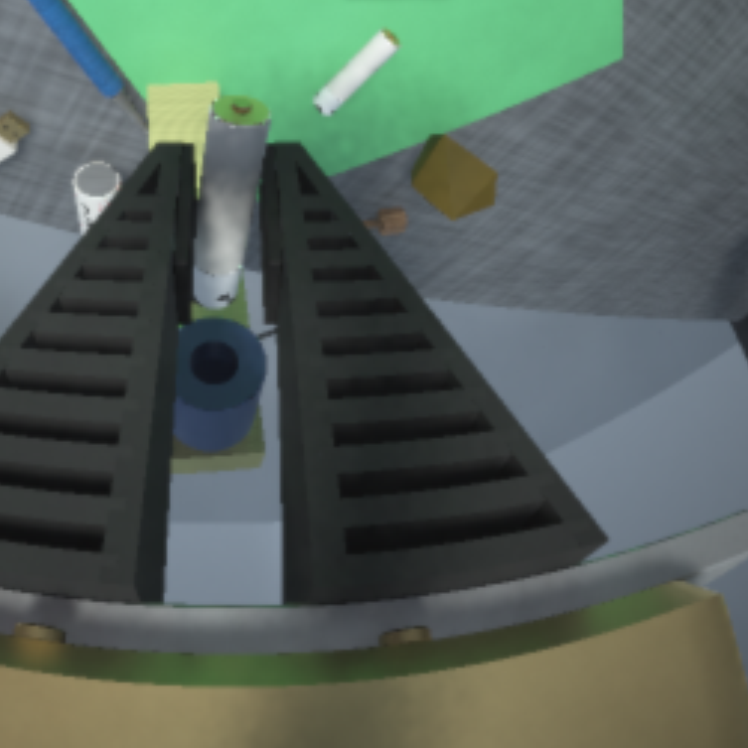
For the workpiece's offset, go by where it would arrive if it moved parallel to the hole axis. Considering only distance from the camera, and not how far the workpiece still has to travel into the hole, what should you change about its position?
Move it closer to the camera
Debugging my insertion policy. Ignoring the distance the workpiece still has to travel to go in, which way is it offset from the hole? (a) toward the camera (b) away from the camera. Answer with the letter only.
b
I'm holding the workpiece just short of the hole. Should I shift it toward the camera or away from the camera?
I should shift it toward the camera.
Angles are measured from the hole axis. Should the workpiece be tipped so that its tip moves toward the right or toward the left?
Its tip should move toward the right.
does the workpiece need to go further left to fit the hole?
no
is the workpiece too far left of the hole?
yes
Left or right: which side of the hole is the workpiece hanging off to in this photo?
left
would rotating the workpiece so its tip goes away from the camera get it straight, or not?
yes
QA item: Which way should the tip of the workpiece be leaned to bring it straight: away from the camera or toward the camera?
The tip should be leaned 15° away from the camera.
